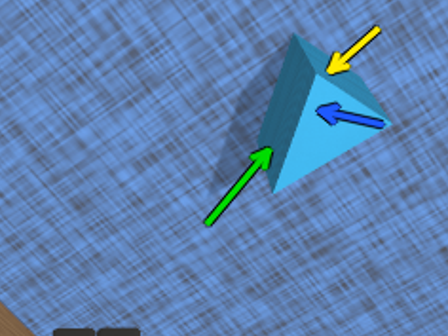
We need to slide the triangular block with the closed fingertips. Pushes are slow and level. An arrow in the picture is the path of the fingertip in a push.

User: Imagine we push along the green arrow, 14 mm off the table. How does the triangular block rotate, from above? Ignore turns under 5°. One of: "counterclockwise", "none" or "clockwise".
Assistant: none
